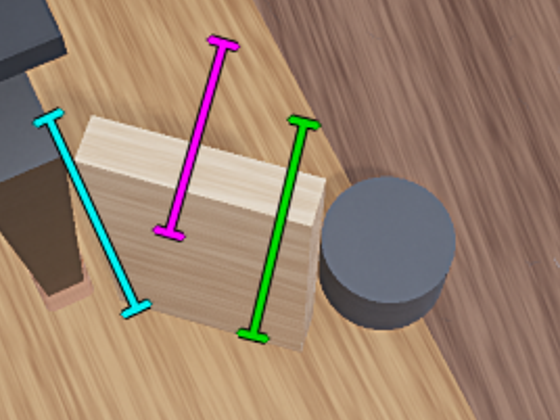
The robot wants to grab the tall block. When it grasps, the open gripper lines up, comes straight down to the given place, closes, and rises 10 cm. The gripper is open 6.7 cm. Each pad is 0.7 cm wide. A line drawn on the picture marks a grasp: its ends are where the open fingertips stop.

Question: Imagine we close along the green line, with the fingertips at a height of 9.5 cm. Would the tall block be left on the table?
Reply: No
